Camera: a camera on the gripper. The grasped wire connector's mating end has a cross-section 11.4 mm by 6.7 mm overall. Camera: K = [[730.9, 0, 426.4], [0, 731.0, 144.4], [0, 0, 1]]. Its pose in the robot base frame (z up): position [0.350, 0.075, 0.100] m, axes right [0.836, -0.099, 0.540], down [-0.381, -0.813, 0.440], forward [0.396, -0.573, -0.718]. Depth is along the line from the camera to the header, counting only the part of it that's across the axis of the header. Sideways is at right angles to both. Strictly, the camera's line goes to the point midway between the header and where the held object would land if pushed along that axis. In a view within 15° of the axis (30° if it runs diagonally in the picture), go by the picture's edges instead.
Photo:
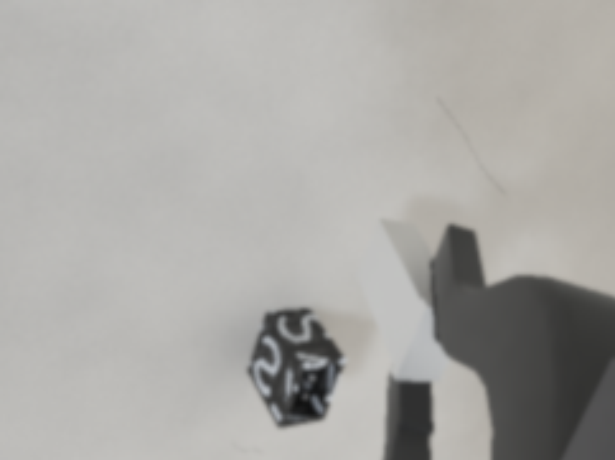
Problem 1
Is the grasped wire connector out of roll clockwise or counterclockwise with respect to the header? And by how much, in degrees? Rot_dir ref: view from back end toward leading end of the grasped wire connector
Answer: 0°
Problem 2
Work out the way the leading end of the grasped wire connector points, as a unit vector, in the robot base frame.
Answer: [0.23, -0.08, -0.97]
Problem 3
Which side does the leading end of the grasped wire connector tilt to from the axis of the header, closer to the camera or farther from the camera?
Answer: Farther
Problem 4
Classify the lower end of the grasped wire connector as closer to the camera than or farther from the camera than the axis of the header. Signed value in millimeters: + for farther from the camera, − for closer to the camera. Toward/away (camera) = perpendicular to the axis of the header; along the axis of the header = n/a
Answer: -19.3
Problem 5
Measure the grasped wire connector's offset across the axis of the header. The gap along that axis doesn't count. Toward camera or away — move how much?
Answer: 19.3 mm away from the camera.
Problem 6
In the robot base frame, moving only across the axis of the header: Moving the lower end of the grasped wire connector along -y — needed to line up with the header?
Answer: Yes
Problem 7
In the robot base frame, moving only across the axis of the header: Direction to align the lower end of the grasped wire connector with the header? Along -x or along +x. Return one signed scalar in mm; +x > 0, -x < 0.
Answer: -18.4
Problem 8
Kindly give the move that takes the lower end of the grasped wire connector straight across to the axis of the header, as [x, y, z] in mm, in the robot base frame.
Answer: [-18.4, -25.2, 0.0]
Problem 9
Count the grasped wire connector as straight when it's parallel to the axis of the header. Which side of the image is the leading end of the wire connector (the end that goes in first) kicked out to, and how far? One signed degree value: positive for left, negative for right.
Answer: -11°
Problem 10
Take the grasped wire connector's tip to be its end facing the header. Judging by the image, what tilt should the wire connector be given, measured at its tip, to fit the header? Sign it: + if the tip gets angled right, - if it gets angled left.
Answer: -11°
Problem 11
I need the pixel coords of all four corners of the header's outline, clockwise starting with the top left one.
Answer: [303, 368], [339, 363], [320, 415], [285, 422]
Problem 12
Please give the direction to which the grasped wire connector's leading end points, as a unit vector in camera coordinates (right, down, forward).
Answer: [-0.33, -0.45, 0.83]
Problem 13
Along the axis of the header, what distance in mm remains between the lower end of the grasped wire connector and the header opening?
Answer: 1.1 mm
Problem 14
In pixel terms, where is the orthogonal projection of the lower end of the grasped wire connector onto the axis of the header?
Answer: [315, 397]
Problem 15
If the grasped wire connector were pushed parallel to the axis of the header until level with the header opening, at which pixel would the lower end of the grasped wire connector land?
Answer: [382, 245]
